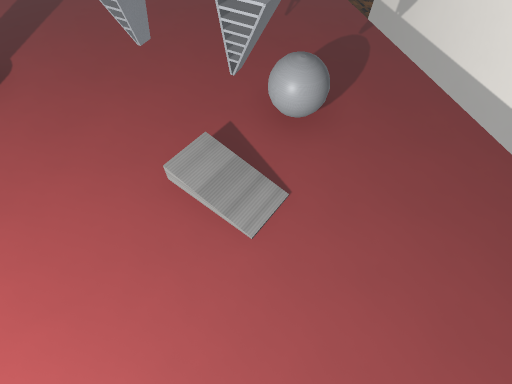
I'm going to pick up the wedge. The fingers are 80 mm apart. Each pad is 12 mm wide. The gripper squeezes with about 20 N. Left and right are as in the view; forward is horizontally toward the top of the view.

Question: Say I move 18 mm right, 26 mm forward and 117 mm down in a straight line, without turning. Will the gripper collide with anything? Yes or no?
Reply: Yes
